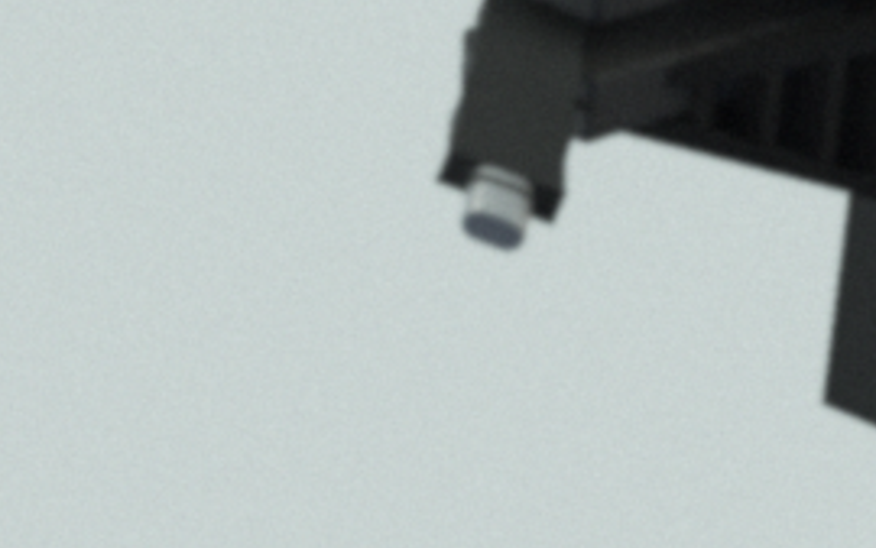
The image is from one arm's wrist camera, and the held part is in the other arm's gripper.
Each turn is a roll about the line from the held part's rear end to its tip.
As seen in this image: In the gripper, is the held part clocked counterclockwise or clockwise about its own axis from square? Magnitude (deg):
17° clockwise

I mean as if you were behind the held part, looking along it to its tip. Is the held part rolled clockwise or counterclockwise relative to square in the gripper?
Counterclockwise

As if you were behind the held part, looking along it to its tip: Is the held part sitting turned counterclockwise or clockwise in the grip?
Counterclockwise

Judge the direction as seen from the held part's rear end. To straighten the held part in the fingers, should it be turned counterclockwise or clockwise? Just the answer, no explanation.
Clockwise

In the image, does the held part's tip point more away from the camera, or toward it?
Toward
